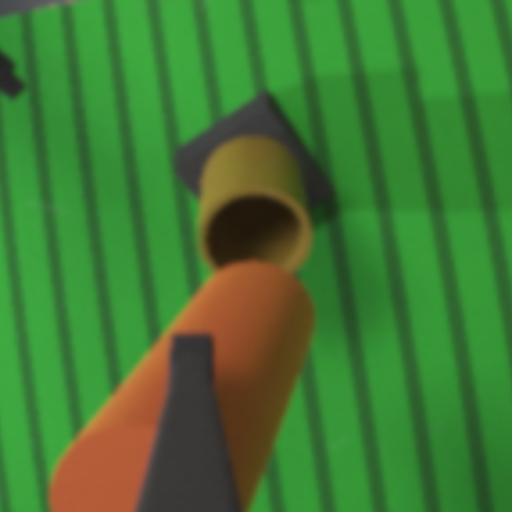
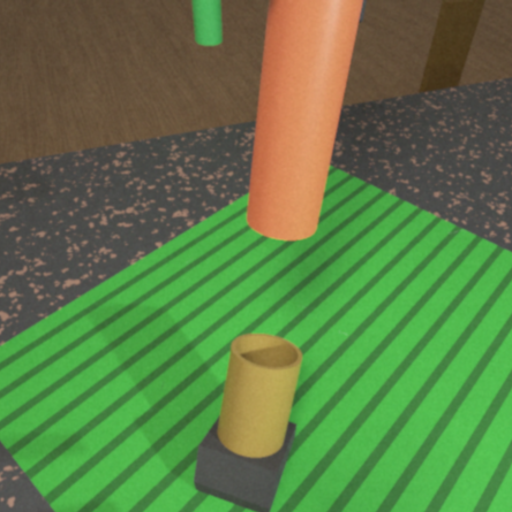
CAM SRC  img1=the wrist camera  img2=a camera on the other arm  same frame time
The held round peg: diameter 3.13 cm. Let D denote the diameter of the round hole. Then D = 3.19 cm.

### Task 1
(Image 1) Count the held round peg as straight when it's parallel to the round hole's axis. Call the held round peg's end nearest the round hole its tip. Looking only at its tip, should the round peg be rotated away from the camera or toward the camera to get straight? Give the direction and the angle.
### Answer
Toward the camera, 11.8°
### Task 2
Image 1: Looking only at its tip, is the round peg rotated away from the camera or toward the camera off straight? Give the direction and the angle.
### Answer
Away from the camera, 11.8°
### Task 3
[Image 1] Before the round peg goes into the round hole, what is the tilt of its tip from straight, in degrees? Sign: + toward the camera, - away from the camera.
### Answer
-11.8°
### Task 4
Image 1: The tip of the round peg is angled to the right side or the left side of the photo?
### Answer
It is angled to the right side.
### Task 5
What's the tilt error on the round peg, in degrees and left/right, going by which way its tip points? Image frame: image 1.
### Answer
9.5° right
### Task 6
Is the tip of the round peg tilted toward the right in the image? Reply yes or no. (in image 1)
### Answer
yes
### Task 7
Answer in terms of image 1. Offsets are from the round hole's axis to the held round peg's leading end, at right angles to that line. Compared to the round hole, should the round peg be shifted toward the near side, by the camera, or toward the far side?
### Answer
Toward the far side, 7 mm.
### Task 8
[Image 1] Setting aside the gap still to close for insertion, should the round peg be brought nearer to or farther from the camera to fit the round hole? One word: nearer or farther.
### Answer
farther
